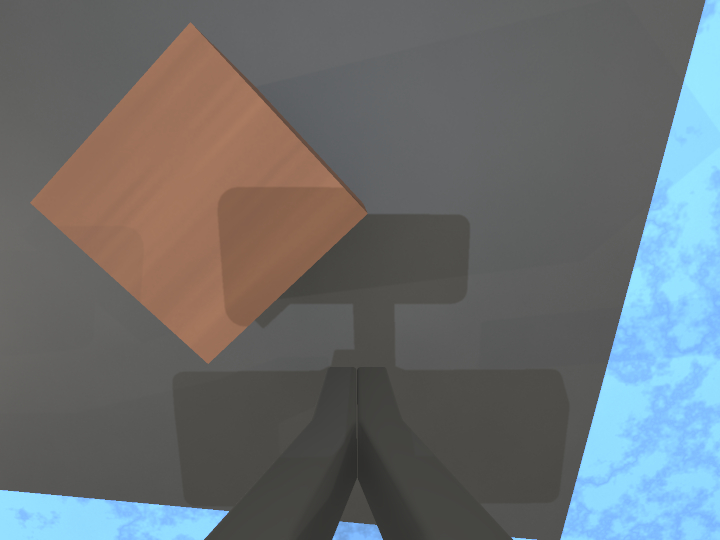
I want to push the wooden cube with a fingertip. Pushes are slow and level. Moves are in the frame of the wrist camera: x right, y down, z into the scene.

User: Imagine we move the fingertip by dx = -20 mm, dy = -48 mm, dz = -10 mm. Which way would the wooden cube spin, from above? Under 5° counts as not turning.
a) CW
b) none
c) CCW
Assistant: c
